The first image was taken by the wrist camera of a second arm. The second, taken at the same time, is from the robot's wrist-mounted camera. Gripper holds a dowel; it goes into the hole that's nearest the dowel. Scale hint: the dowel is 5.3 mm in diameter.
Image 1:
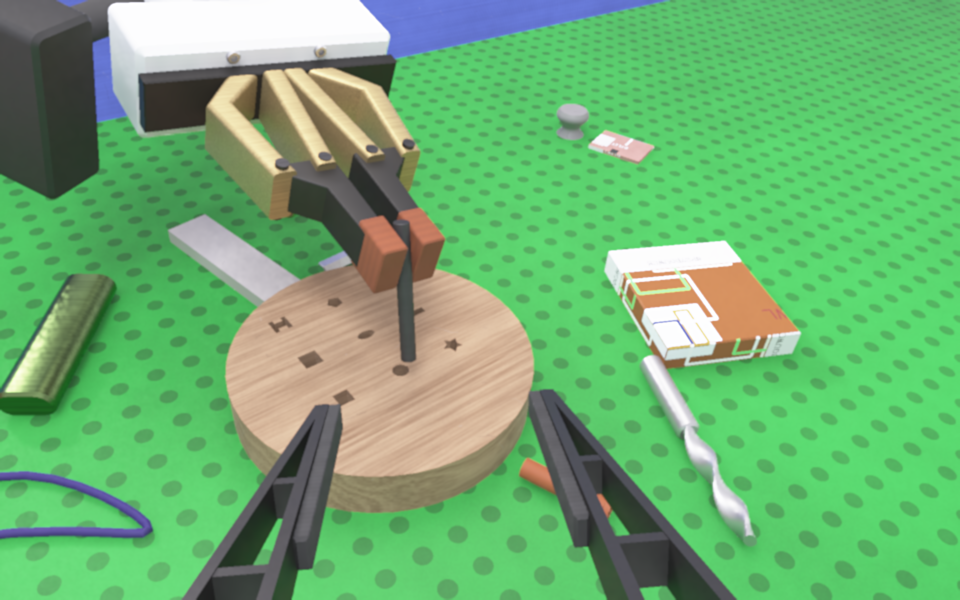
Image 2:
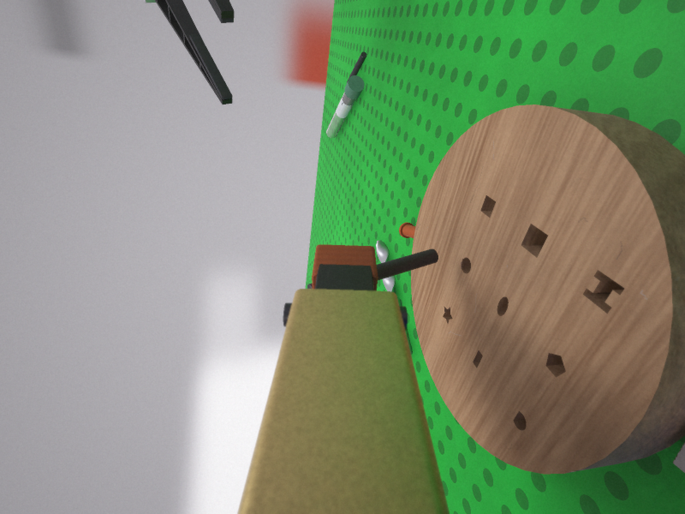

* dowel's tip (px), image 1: x=408, y=359
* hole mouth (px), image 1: x=400, y=370
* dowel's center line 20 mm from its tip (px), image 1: x=405, y=305
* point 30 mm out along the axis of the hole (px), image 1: x=400, y=304
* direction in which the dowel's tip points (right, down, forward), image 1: [0.01, 0.92, 0.40]
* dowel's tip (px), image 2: x=433, y=255
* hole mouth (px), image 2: x=465, y=265
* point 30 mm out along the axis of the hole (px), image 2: x=387, y=265
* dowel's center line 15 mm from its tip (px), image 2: x=399, y=265
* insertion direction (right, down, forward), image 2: [0.97, 0.00, 0.24]
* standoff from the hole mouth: 10.1 mm
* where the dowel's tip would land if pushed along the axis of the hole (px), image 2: x=458, y=255
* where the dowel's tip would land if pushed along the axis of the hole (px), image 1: x=408, y=380
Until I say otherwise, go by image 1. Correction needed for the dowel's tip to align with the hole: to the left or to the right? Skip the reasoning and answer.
left
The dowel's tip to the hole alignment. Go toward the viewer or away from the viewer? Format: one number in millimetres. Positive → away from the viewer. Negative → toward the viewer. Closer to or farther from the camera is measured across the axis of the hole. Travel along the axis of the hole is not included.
5.1
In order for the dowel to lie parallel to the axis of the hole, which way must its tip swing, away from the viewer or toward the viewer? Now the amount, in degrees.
16.5 degrees away
